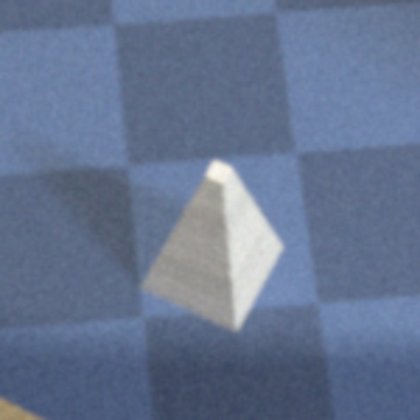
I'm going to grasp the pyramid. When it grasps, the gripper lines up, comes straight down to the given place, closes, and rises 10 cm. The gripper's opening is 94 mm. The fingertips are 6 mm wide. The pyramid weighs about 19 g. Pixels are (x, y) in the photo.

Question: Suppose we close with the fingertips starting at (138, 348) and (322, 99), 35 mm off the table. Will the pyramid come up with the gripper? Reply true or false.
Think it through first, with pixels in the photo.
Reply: Way in: clear.
The fingers overlap it by 18 mm from their tips.
Width at the pads: 14 mm
Once gripped, the pads press on it about 15° from head-on.
Weight: about 19 g
Center of mass: (213, 241), 5 mm horizontally from the middle of where it's gripped
The pads can hold that.
Answer: true
